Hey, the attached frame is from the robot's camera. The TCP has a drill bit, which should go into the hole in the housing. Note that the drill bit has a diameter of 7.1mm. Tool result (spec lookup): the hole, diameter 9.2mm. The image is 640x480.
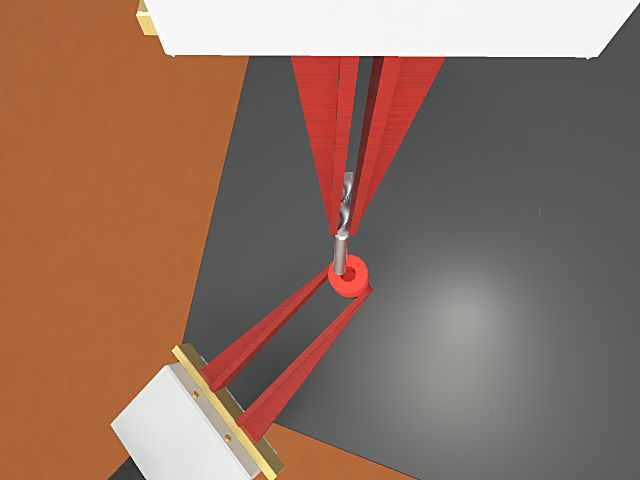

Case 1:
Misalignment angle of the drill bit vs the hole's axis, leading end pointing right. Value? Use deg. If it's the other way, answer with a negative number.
-8

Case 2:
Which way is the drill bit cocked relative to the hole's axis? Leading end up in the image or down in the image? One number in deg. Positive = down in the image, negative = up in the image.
27

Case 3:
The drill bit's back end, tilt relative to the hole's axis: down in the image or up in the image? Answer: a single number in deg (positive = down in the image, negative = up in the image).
-27

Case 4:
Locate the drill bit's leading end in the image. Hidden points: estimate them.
(339, 271)

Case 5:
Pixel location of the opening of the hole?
(347, 273)

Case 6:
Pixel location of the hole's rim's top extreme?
(347, 265)

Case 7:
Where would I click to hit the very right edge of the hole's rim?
(355, 273)

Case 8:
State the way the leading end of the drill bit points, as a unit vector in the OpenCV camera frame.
[-0.01, 0.67, 0.74]

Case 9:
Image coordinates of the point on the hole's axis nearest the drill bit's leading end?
(346, 270)

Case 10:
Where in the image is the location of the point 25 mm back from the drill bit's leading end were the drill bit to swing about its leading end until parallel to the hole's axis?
(334, 261)

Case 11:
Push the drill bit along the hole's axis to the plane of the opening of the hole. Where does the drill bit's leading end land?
(340, 273)

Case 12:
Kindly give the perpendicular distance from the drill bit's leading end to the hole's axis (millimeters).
4
